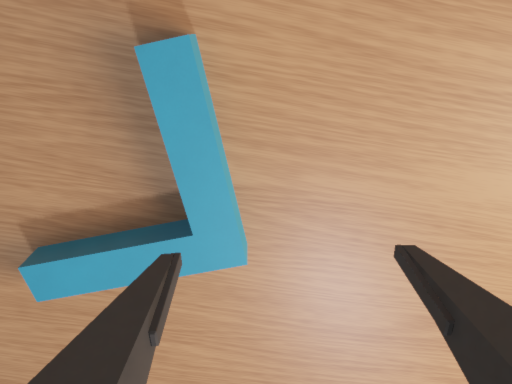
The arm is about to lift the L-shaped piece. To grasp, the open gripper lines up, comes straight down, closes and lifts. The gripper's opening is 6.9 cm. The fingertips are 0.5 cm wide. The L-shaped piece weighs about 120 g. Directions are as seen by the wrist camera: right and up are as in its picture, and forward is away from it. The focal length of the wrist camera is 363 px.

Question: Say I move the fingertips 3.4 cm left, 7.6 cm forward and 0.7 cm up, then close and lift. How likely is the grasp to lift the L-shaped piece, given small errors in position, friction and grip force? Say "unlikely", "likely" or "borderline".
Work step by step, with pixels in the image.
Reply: Open fingertips: (148, 218) and (277, 213)
Their height above the table: 2.4 cm
Way in: clear.
Between the pads: nothing. They close 0.2 cm short of it.
Answer: unlikely

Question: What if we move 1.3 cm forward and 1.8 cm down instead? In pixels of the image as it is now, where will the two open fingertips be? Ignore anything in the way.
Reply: (189, 301) and (380, 294)

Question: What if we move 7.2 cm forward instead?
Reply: (209, 232) and (341, 228)

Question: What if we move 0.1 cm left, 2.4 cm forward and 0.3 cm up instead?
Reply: (190, 238) and (367, 232)
